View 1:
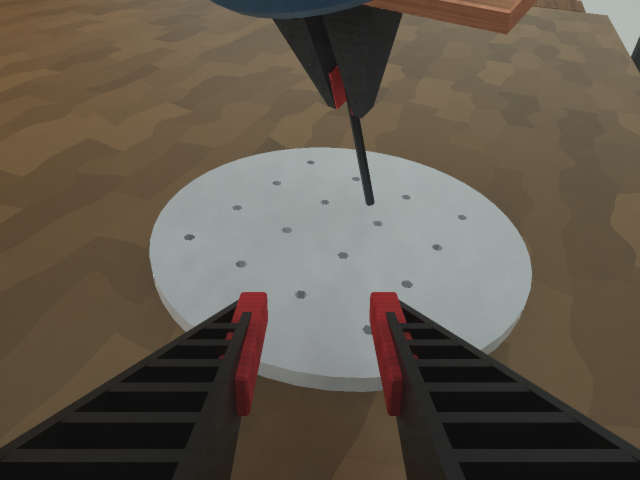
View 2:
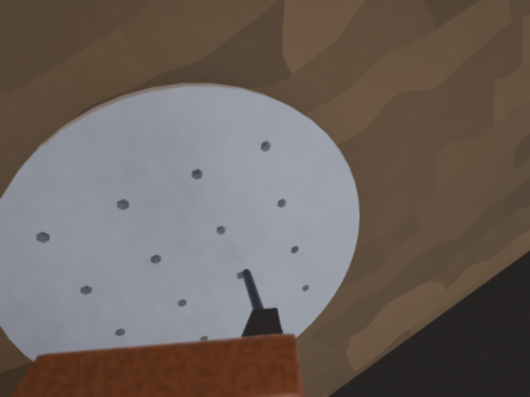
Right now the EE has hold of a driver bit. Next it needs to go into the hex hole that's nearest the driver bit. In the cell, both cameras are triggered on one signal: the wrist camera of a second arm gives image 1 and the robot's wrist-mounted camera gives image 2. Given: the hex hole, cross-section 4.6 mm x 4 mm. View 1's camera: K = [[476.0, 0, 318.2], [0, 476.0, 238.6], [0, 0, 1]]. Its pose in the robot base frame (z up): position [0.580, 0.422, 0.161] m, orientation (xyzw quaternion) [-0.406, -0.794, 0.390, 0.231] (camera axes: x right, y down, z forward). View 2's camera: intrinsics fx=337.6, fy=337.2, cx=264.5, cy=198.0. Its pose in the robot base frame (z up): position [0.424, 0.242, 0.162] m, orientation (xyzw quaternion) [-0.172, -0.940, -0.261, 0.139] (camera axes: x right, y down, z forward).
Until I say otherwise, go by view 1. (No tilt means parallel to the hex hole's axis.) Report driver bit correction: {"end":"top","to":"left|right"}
{"end":"top","to":"right"}

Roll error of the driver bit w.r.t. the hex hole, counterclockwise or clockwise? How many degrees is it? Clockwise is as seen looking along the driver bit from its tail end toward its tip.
Hard to tell from this view: probably between 26 degrees clockwise and 3 degrees counterclockwise. A closer look or another angle would help.

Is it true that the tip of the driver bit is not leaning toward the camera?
No

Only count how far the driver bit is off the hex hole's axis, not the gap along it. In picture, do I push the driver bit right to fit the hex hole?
Yes

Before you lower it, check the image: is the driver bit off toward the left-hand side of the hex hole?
Yes

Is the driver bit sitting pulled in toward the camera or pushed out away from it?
Pushed out away from the camera, 5 mm.

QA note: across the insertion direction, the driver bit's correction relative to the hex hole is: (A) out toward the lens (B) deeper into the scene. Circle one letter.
A
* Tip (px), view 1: (370,204)
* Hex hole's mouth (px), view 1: (377,223)
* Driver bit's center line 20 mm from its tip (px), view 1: (362,161)
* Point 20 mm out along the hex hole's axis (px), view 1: (383,183)
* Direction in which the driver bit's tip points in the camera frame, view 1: [0.21, 0.84, 0.50]
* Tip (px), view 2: (246,272)
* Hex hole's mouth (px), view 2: (240,275)
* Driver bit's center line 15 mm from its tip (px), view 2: (251,289)
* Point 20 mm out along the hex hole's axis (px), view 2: (254,306)
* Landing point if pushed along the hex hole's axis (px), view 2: (242,263)
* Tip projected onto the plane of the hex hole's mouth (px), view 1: (368,215)

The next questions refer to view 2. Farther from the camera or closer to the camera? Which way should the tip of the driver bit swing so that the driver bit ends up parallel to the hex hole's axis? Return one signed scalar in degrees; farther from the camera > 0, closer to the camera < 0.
-16

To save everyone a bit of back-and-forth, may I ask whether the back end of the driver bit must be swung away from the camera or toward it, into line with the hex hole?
Away
